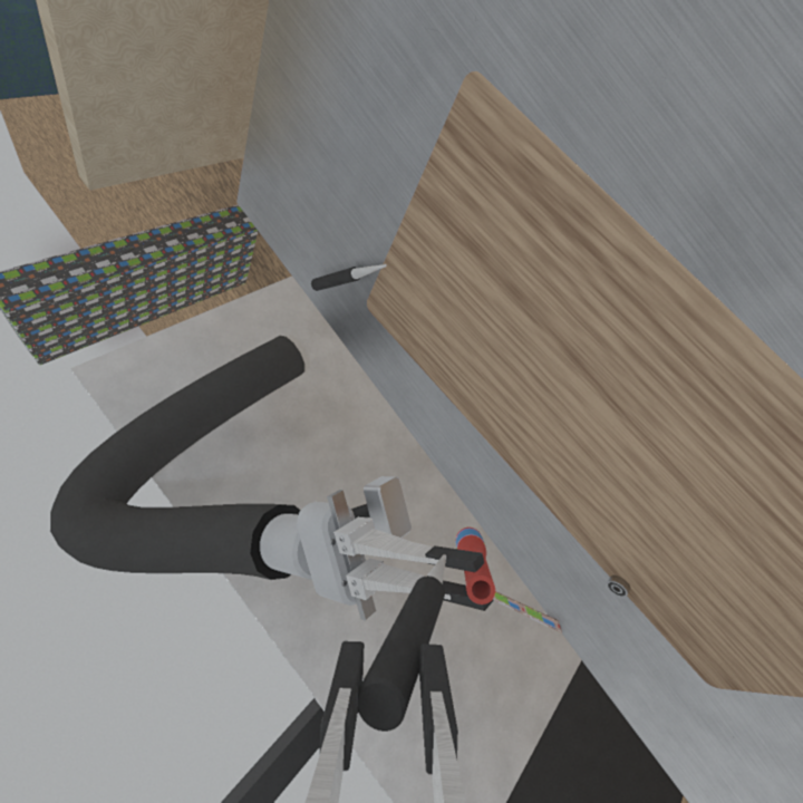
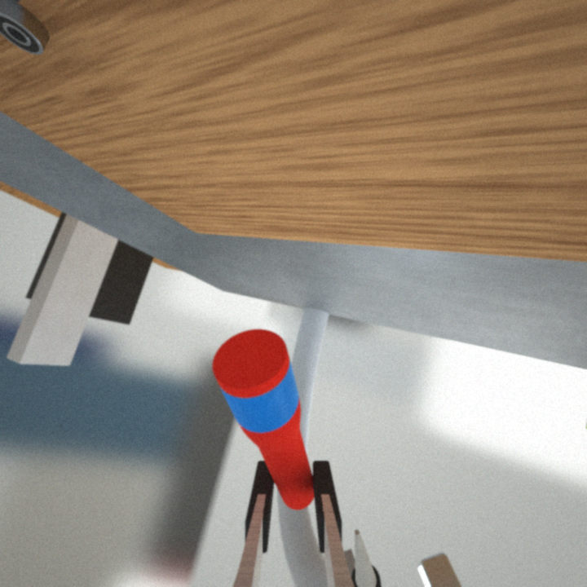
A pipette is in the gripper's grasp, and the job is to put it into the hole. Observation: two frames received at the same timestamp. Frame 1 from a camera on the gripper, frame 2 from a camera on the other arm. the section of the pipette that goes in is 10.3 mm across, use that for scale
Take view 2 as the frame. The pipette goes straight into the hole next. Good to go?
Not yet. Tilt the pipette's back end 9° away from the viewer, pivoting on its tip. Shift the pipette 20.8 mm to the left and 20.2 mm away from the viewer. Then guide it straight in.
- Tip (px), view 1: x=444, y=556
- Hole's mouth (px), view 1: x=481, y=589
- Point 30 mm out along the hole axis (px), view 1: x=487, y=614
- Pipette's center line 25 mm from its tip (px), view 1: x=437, y=572
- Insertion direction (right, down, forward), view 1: [0.08, 0.02, 1.00]
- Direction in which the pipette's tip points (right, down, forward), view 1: [0.24, 0.03, 0.97]
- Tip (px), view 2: x=356, y=532
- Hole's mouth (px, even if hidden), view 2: x=298, y=489
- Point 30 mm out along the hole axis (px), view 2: x=306, y=512
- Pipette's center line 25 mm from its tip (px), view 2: x=361, y=558
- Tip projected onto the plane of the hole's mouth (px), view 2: x=356, y=527
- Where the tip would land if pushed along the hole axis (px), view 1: x=444, y=553
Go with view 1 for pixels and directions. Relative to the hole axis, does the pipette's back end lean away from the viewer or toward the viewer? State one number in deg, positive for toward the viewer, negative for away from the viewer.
2
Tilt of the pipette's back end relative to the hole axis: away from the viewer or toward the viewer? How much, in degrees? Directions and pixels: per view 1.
2° toward
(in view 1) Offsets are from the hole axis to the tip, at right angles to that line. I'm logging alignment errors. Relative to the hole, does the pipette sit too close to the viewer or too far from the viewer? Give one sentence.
It sits too close to the viewer.
